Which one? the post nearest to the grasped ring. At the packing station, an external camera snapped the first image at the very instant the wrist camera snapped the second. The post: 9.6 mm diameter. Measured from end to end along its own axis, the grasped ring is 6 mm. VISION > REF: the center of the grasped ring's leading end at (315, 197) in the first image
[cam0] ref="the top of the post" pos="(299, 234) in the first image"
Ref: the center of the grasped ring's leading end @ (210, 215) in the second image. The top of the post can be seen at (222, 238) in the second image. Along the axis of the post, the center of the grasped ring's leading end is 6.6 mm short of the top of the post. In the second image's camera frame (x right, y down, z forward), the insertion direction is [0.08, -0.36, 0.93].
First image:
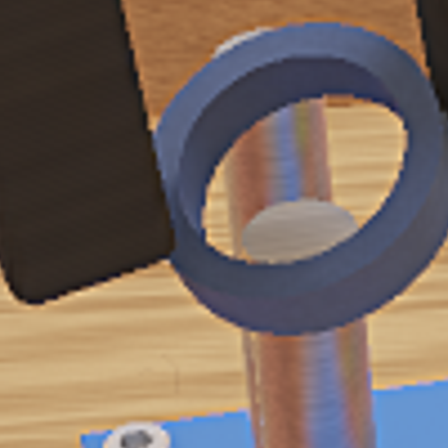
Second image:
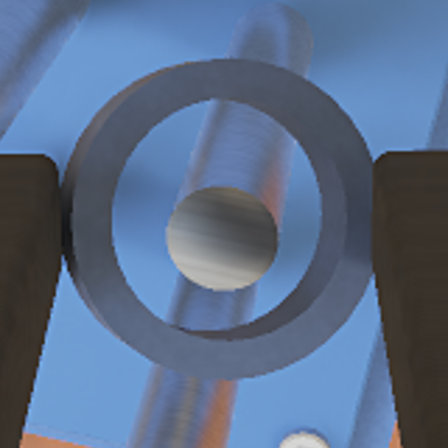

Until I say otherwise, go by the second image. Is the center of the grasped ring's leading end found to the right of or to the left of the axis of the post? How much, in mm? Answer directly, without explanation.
1 mm left
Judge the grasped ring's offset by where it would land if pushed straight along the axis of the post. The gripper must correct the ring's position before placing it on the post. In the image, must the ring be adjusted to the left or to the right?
To the right
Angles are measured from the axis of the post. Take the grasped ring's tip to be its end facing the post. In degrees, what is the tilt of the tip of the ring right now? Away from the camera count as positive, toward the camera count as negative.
+23°
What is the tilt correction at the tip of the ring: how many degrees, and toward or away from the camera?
23° toward the camera
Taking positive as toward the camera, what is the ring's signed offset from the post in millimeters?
+4 mm
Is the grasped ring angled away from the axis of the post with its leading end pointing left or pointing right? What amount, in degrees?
15 degrees left
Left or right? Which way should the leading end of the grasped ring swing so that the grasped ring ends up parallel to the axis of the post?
right
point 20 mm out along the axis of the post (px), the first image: (280, 28)
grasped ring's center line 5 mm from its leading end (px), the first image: (296, 166)
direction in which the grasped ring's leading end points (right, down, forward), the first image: [0.23, 0.60, 0.77]
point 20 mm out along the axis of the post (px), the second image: (196, 339)
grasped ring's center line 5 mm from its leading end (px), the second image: (226, 218)
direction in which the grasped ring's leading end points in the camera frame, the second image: [-0.27, -0.05, 0.96]
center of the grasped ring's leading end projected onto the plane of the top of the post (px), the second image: (218, 186)
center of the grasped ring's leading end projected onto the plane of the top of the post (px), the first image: (321, 264)
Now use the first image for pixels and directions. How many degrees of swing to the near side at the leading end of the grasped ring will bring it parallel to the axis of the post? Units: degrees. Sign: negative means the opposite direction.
23
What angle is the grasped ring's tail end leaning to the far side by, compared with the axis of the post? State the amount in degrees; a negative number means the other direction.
-23
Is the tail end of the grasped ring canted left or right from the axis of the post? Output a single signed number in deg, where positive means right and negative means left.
-15
